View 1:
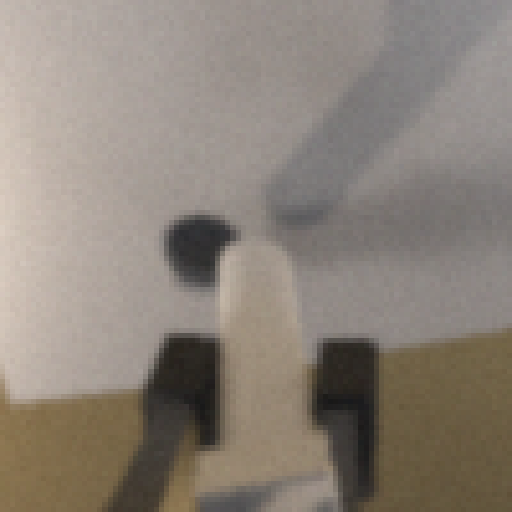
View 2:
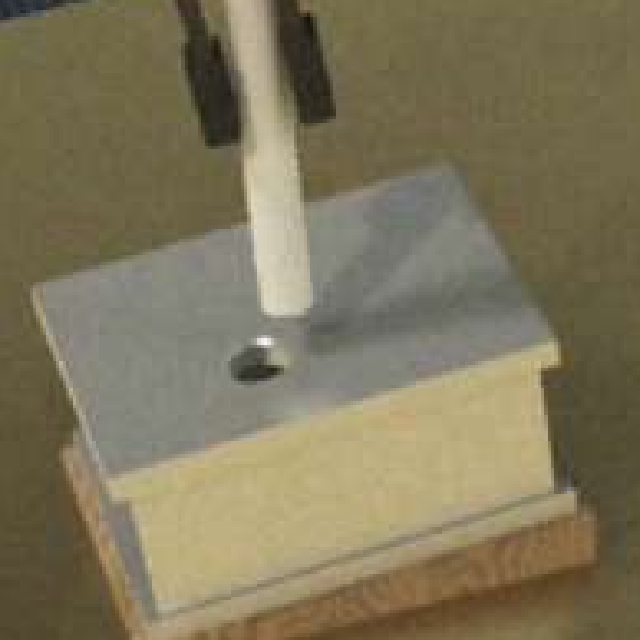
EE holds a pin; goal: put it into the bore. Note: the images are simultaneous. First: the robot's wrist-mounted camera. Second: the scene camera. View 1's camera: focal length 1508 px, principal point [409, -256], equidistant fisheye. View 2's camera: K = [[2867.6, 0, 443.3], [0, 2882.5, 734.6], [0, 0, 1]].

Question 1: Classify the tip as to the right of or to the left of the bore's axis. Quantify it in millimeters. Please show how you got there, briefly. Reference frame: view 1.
Tip at [254, 267], bore at [203, 254]
Gap along the axis ≈ 8.6 mm
Pushed straight in, it lands at [256, 239]
Its miss has a component of 51.2 px to the right
Scale that way ≈ 6.97 px/mm
Offset = 51.2 / 6.97 = 7.3 mm
Answer: 7.3 mm right
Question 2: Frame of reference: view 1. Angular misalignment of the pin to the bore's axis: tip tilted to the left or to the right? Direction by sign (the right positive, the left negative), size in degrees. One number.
-2
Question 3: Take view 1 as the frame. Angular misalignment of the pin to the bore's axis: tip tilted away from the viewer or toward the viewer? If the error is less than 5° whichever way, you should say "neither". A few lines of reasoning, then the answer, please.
If it were straight, the pin would be seen about 29° from end-on
It's seen about 18° from end-on
Its rear end leans 29 - 18 = 11° toward the viewer, so its tip points away from the viewer
Answer: Away
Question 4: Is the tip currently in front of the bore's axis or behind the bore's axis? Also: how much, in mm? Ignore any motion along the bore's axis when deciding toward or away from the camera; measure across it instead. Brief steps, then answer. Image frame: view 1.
View 1: tip at [254, 267], bore at [203, 254]
View 2: tip at [288, 309], bore at [257, 360]
Let g be the gap along the axis, d the offset away from view 1's camera, and s the offset to the right in view 1
s ≈ 7.4 mm
In view 1 it looks 0.8 mm out along the axis: 0.48 g + 0.88 d - 0.03 s = 0.8
In view 2 it looks 8.2 mm out along the axis: 0.8 g - 0.59 d - 0.1 s = 8.2
Solving: g = 8.6 mm, d = -3.5 mm
Answer: 3.5 mm in front
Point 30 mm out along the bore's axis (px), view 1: [187, 363]
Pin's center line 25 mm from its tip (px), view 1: [259, 330]
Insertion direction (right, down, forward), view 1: [-0.06, -0.15, 0.99]
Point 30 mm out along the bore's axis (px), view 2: [229, 231]
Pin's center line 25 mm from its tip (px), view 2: [273, 187]
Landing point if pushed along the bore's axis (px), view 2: [295, 345]
